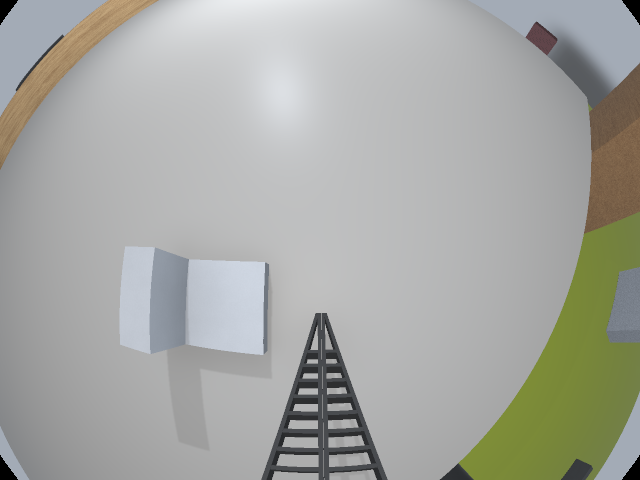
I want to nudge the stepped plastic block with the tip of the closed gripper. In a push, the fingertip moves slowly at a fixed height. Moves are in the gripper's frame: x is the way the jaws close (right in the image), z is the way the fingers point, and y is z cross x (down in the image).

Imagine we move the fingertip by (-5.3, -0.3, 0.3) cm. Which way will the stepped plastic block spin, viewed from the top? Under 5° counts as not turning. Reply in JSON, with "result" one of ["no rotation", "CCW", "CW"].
{"result": "no rotation"}

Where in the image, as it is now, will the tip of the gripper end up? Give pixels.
(238, 308)

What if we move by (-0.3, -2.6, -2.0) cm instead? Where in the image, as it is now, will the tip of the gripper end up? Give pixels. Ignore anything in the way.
(315, 311)

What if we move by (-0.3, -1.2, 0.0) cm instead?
(316, 302)

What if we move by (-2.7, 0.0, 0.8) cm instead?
(278, 307)

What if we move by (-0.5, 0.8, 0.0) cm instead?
(313, 324)
